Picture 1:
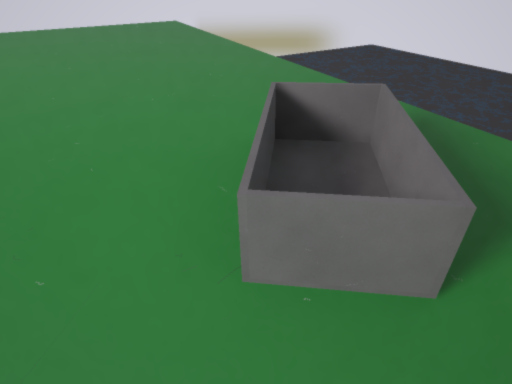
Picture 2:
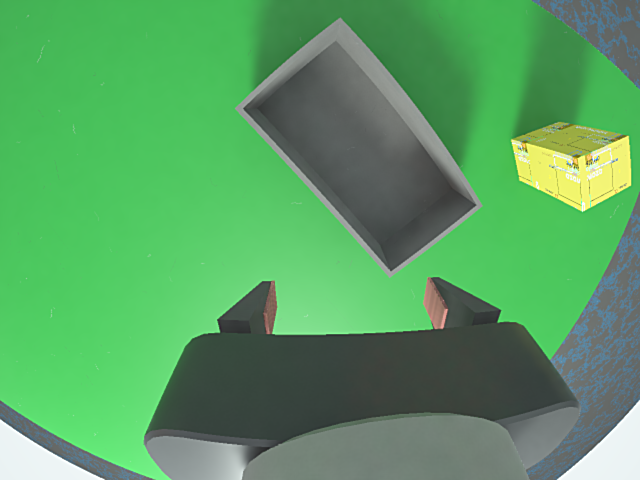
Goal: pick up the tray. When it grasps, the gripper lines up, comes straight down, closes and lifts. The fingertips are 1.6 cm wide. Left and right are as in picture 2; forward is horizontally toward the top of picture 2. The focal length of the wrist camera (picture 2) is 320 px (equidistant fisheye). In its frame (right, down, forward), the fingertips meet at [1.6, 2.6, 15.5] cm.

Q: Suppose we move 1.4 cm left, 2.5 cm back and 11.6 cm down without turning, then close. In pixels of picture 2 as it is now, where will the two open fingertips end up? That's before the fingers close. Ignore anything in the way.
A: [278, 244] and [366, 242]

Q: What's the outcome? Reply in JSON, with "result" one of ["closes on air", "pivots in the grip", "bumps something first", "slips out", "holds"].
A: {"result": "bumps something first"}

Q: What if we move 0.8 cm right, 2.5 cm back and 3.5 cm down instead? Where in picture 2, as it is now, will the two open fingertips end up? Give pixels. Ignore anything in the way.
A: [298, 297] and [416, 294]

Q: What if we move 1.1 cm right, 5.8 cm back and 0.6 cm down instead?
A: [302, 366] and [422, 361]

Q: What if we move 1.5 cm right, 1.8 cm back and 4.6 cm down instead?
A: [309, 279] and [422, 276]

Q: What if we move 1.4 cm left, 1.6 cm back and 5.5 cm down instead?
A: [267, 269] and [378, 267]
